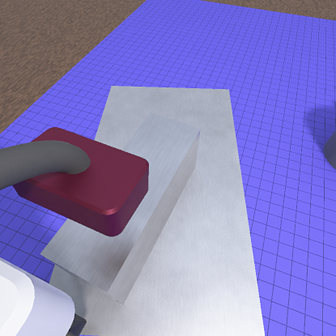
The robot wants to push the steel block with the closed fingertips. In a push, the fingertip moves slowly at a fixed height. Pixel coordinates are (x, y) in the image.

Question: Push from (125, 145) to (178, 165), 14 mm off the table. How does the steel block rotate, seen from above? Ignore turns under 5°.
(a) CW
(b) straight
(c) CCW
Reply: a
